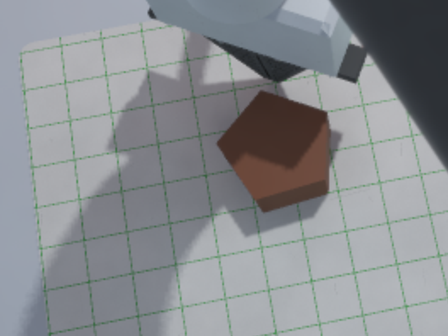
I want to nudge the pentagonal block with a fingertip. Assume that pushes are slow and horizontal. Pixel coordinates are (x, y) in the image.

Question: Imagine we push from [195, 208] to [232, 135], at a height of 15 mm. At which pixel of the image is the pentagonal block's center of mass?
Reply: [280, 152]

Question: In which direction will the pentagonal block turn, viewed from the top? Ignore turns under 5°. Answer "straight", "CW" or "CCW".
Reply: CW
